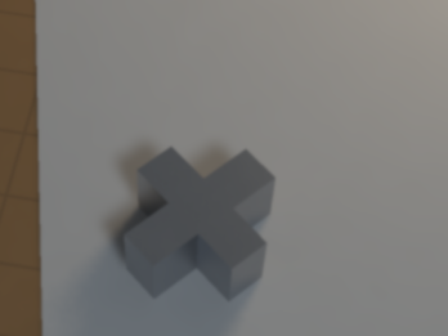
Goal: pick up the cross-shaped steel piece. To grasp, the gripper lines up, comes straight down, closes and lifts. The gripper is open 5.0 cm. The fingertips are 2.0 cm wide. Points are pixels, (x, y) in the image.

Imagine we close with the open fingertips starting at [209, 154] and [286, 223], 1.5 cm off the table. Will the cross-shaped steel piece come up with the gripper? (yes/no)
yes
